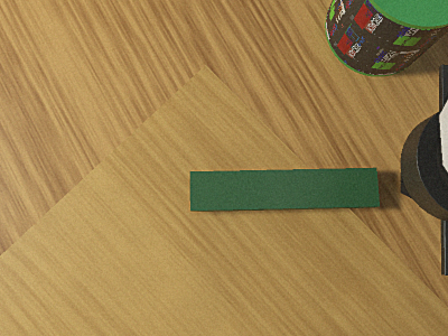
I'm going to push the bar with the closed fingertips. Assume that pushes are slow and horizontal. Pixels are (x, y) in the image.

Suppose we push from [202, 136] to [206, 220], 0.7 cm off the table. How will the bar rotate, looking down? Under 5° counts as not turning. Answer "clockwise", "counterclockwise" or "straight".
counterclockwise
